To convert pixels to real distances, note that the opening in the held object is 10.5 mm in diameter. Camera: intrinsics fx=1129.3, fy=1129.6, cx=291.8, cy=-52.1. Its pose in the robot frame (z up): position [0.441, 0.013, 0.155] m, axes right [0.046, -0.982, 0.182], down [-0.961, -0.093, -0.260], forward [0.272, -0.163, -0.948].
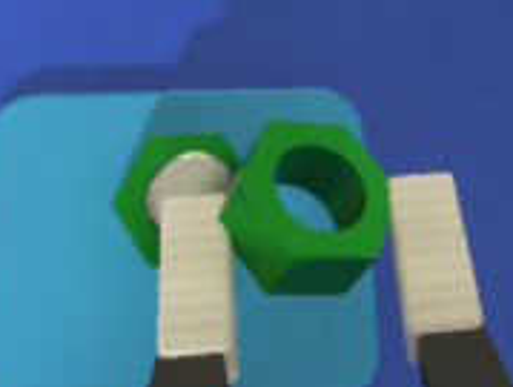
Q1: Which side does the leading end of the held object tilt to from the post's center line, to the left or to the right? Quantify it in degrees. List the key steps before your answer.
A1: Leading end at (291, 227)
10 mm back along its center line: (326, 179)
If it were straight, that would be at (309, 224)
The difference has a component of 19.7 px to the right
At about 9.55 px/mm, that's 19.7 / 9.55 = 2.1 mm
Its rear end leans asin(2.1 / 10) = 12° that way, so its leading end points to the left
Answer: 12° left
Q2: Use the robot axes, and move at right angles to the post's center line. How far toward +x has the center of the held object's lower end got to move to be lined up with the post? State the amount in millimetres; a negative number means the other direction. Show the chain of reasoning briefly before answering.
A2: Move to the right ≈ -9.8 mm, along [0.05, -1.00, 0.00]
Move toward the bottom of the picture ≈ -3.8 mm, along [-1.00, -0.05, 0.00]
x: -9.8 × 0.05 + -3.8 × -1.0 = 3.3 mm
Answer: 3.3
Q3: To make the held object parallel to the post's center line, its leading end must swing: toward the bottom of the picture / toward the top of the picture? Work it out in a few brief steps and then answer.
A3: Leading end at (291, 227)
10 mm back along its center line: (326, 179)
If it were straight, that would be at (309, 224)
The difference has a component of 46.3 px toward the top of the picture
At about 9.99 px/mm, that's 46.3 / 9.99 = 4.6 mm
Its rear end leans asin(4.6 / 10) = 27° that way, so its leading end points toward the bottom of the picture
Answer: up
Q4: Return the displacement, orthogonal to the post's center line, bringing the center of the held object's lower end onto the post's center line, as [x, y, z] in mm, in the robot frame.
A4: [3.3, 10.0, 0.0]
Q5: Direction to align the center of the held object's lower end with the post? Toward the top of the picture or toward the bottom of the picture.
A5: up
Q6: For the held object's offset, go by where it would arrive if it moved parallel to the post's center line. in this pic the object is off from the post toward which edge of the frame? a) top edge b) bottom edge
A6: b
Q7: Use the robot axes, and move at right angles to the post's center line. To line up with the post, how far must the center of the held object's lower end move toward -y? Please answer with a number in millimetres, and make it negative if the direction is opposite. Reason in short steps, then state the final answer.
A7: Move to the right ≈ -9.8 mm, along [0.05, -1.00, 0.00]
Move toward the bottom of the picture ≈ -3.8 mm, along [-1.00, -0.05, 0.00]
y: -9.8 × -1.0 + -3.8 × -0.05 = 10.0 mm
Answer: -10.0
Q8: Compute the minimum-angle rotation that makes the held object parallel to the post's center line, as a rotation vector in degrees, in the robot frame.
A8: [-11, -28, 0]
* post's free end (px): (195, 195)
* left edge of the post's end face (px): (154, 194)
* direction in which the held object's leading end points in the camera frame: [-0.36, 0.66, 0.66]
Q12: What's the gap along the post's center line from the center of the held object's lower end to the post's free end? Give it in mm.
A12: Hard to tell when looking along the axis: about 3 to 17 mm. A look from the side would help.
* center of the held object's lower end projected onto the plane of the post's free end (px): (279, 228)
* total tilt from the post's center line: 30°
